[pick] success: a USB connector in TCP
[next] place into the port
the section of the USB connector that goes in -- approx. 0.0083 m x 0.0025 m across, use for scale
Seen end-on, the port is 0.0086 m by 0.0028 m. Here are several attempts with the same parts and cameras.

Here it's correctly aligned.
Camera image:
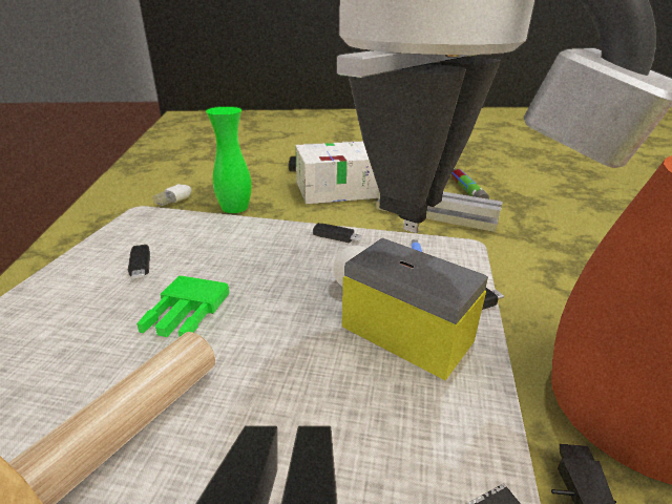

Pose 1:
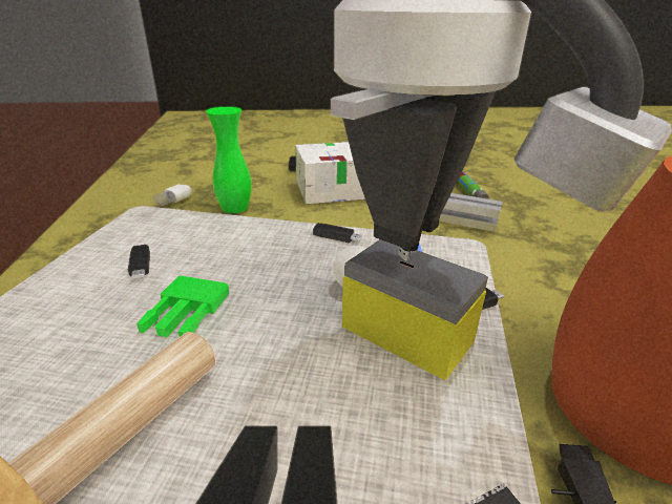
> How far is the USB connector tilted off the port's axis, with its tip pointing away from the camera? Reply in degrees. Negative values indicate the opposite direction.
-2

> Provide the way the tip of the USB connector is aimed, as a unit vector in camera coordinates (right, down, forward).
[-0.10, 0.86, 0.49]

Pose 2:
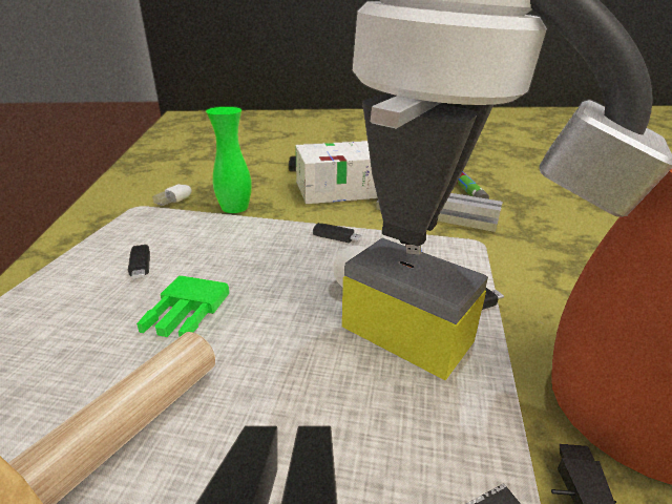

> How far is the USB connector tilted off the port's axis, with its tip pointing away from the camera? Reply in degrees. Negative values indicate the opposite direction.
-3

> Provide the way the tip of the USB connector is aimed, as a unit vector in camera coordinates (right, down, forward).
[0.13, 0.89, 0.43]

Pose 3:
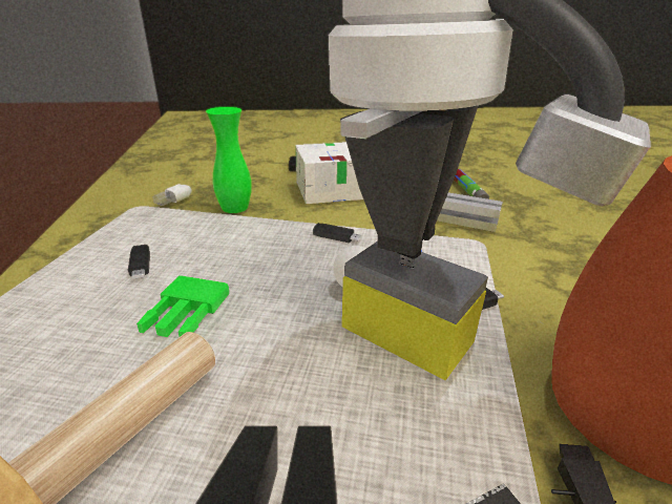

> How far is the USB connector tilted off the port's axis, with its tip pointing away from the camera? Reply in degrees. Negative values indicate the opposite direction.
0

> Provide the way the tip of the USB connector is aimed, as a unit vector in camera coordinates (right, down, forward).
[-0.01, 0.86, 0.51]
